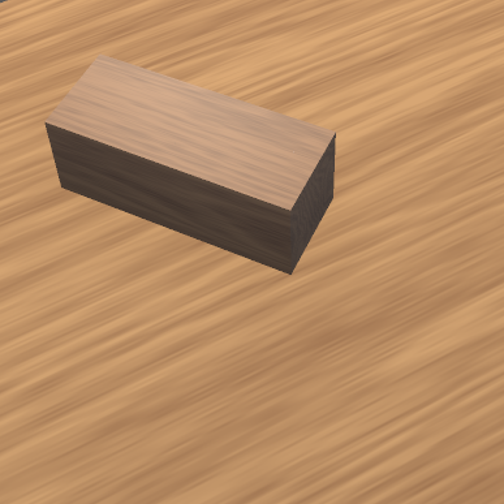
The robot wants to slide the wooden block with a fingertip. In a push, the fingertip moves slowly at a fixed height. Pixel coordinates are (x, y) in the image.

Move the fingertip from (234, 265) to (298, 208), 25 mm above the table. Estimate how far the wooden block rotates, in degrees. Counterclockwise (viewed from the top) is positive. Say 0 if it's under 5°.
17
